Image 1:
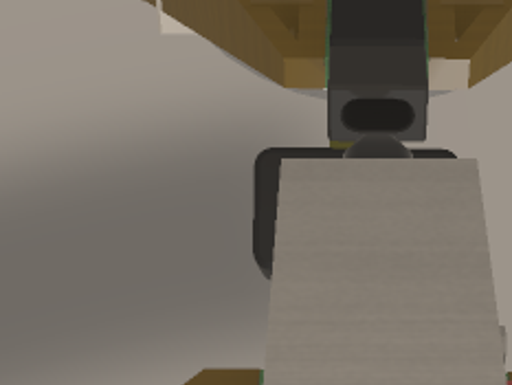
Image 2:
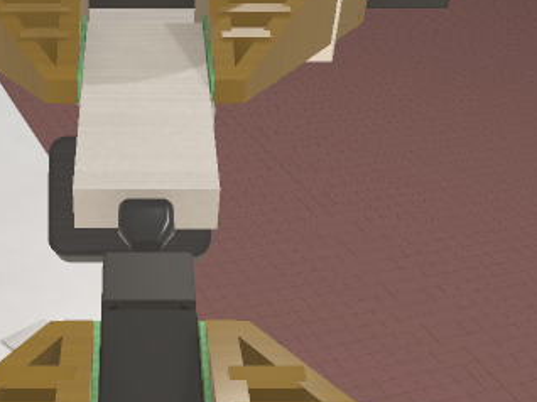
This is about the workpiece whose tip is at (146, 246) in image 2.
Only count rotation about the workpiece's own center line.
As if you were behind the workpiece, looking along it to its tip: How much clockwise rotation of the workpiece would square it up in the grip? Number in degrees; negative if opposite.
0
